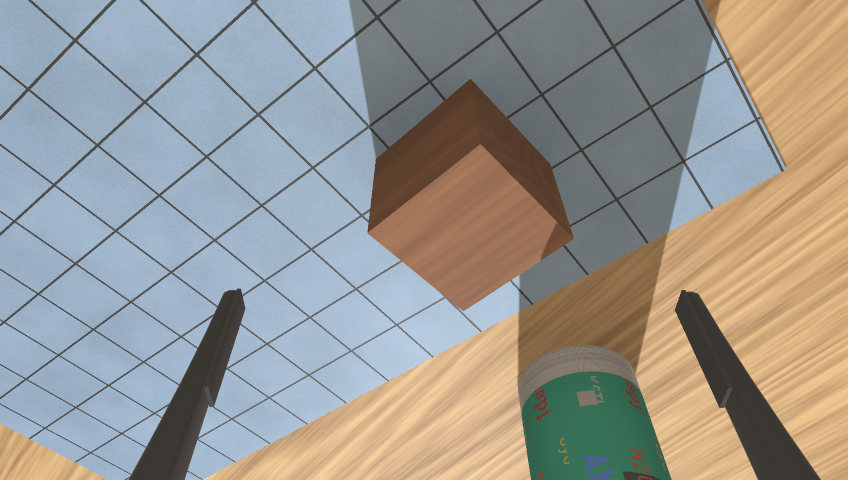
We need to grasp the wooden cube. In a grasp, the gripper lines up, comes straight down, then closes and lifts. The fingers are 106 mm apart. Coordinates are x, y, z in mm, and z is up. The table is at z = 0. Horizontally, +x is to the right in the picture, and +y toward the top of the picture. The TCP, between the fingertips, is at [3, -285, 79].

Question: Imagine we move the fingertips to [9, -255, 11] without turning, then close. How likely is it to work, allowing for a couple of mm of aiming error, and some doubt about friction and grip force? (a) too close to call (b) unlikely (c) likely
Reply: b

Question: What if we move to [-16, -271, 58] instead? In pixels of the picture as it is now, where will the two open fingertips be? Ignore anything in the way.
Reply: [178, 202] and [591, 204]

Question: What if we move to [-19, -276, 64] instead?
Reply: [163, 231] and [582, 233]

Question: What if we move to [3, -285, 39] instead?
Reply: [273, 207] and [634, 209]

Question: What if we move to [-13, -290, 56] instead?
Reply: [206, 256] and [589, 258]

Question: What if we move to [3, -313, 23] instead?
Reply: [294, 247] and [605, 248]

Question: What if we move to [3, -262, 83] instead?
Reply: [220, 233] and [709, 235]

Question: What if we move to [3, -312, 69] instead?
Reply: [267, 346] and [643, 348]
